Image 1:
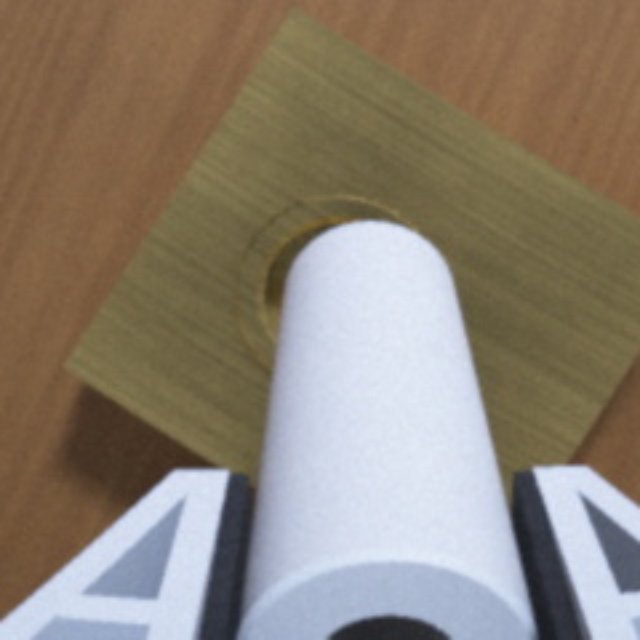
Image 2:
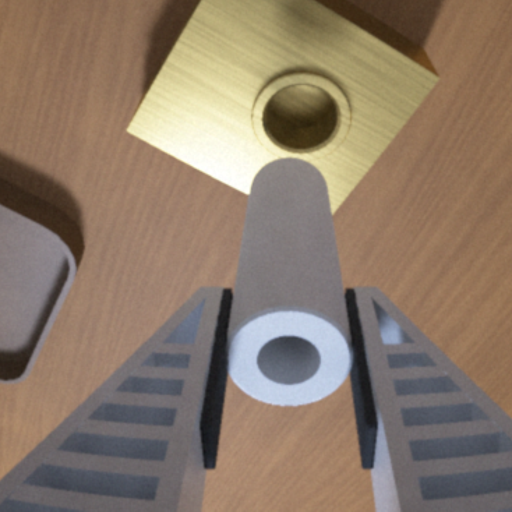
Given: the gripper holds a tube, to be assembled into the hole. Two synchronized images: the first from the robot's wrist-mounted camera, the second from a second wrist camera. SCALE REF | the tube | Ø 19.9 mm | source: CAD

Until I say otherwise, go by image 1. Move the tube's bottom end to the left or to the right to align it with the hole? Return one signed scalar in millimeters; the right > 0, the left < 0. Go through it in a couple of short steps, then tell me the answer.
Leading end at (369, 301), hole at (338, 296)
Gap along the axis ≈ 31.4 mm
Pushed straight in, it lands at (367, 265)
Its miss has a component of 28.7 px to the right
Scale that way ≈ 7.09 px/mm
Offset = 28.7 / 7.09 = 4.0 mm
=> -4.0
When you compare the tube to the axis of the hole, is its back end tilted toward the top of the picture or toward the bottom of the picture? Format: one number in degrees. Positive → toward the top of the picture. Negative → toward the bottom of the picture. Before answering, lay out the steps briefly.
Leading end at (369, 301)
50 mm back along its center line: (380, 530)
If it were straight, that would be at (374, 409)
The difference has a component of 125.2 px toward the bottom of the picture
At about 11.95 px/mm, that's 125.2 / 11.95 = 10.5 mm
Its back end leans asin(10.5 / 50) = 12° that way, so its leading end points toward the top of the picture
=> -12
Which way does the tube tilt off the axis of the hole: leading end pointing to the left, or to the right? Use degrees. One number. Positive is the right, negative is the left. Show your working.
Leading end at (369, 301)
50 mm back along its center line: (380, 530)
If it were straight, that would be at (374, 409)
The difference has a component of 6.3 px to the right
At about 13.11 px/mm, that's 6.3 / 13.11 = 0.5 mm
Its back end leans asin(0.5 / 50) = 1° that way, so its leading end points to the left
=> -1
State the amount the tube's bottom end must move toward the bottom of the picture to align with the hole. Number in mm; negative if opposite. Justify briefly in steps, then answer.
Leading end at (369, 301), hole at (338, 296)
Gap along the axis ≈ 31.4 mm
Pushed straight in, it lands at (367, 265)
Its miss has a component of 32.0 px toward the top of the picture
Scale that way ≈ 6.86 px/mm
Offset = 32.0 / 6.86 = 4.7 mm
=> +4.7
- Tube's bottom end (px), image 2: (288, 194)
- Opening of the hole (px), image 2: (301, 119)
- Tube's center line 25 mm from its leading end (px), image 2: (288, 238)
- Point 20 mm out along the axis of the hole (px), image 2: (303, 155)
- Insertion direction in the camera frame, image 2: [-0.01, -0.43, 0.90]
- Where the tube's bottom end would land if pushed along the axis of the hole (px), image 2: (287, 133)
